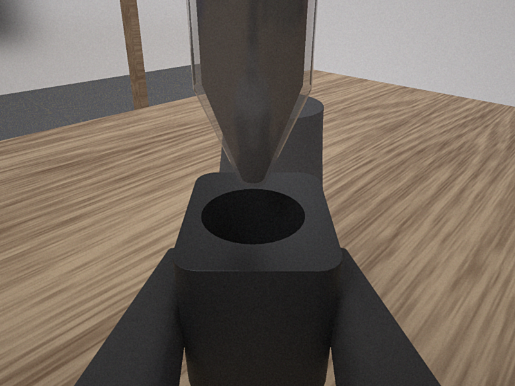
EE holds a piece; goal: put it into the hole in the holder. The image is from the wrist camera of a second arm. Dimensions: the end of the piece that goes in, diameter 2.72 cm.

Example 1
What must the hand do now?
It's lined up and straight, so push it straight in.
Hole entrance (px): (253, 213)
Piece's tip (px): (253, 180)
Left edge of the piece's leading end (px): (240, 180)
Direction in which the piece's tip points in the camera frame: [0.00, 0.87, 0.48]
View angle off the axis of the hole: 58.0°
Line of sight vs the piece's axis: 62.9°
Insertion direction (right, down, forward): [0.00, 0.87, 0.48]
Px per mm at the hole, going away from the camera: 1.9
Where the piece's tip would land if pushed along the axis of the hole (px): (253, 213)
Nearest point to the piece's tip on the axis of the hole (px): (253, 180)
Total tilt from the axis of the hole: 0.0°
